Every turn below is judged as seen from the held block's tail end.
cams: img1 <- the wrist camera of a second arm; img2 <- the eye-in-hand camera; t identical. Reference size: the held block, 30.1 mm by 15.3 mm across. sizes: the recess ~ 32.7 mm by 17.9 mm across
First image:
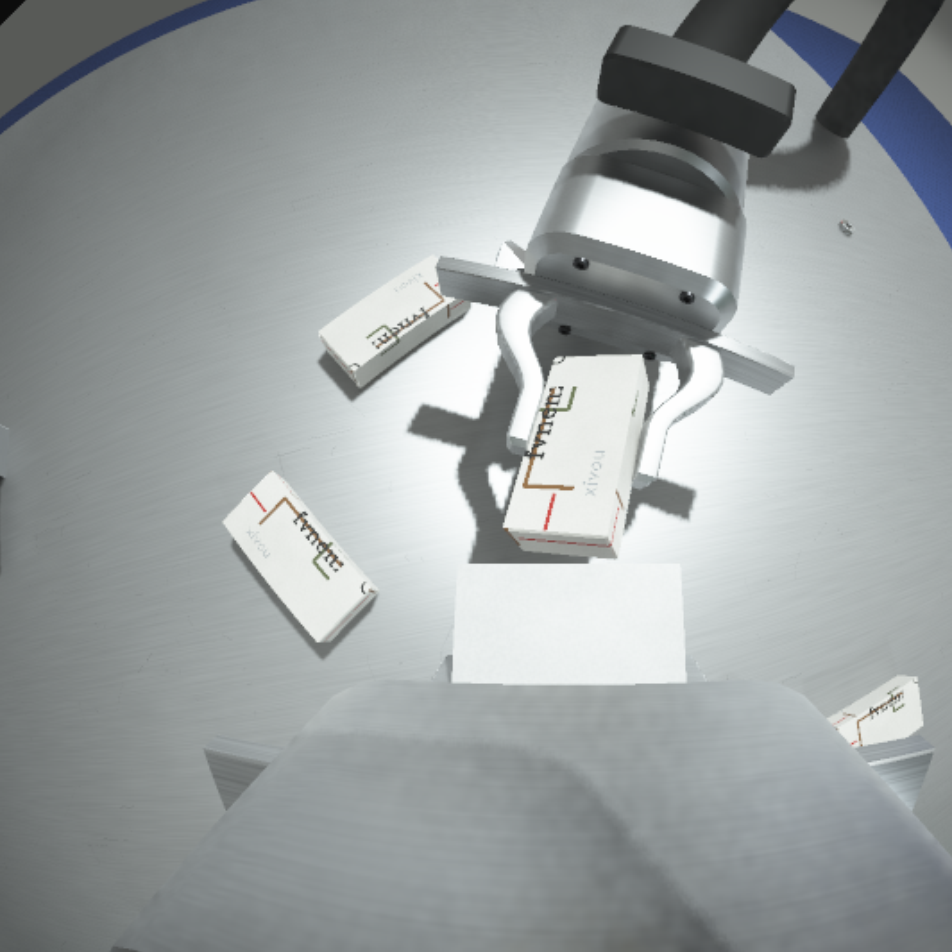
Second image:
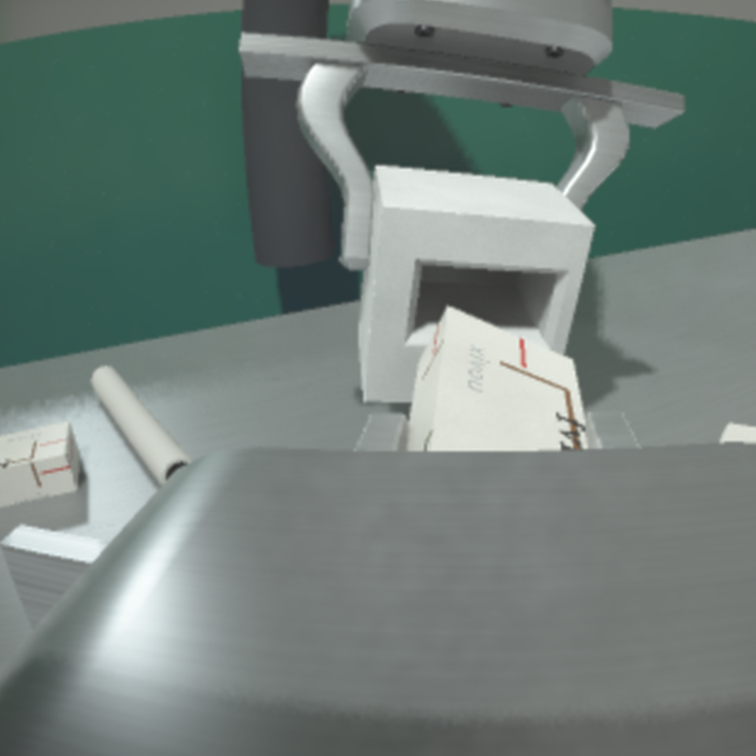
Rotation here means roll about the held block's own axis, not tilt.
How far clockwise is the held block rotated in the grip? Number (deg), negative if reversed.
27
